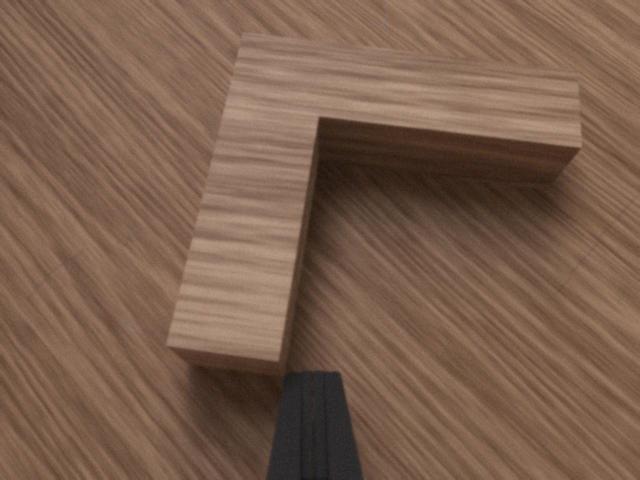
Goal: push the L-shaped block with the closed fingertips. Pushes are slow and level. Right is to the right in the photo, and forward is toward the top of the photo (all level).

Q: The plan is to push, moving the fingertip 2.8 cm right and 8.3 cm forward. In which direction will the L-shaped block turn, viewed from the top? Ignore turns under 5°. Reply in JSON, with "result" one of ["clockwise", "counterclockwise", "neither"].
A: {"result": "counterclockwise"}

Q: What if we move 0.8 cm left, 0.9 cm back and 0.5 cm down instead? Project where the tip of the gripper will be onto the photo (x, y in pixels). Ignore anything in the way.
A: (277, 424)

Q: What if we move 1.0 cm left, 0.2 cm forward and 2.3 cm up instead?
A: (256, 352)

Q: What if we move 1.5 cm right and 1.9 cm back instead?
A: (385, 473)
